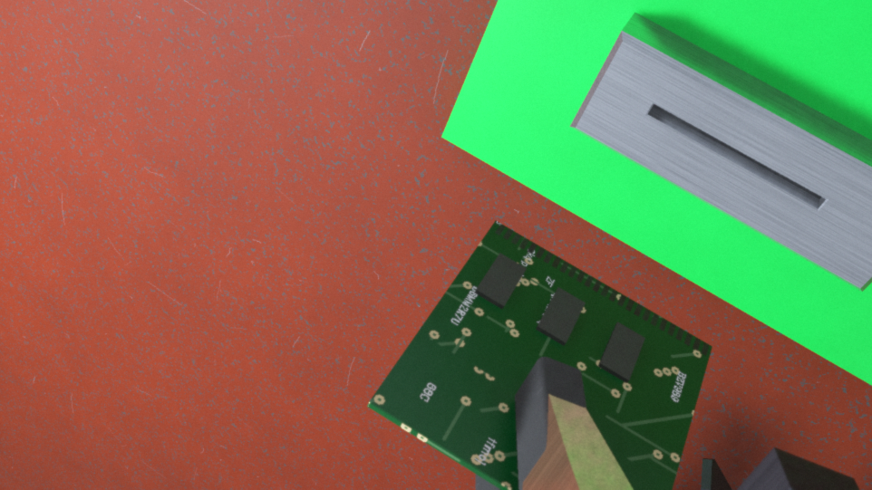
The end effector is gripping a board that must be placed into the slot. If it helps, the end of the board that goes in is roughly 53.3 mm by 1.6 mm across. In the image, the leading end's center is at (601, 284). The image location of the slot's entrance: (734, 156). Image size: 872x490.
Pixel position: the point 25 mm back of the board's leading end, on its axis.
(566, 358)

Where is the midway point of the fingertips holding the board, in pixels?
(526, 415)

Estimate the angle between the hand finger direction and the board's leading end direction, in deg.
22

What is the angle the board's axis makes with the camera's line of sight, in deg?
40

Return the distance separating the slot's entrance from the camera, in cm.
26.6 cm

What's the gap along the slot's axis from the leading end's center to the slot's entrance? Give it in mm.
85.3 mm

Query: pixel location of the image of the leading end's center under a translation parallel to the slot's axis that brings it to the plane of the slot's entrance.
(683, 112)

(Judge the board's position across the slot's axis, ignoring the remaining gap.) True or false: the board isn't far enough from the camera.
True

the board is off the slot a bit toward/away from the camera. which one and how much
toward, 7.8 mm

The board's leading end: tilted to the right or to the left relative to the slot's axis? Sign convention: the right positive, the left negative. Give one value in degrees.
0

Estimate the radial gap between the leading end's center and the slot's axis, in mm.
19.6
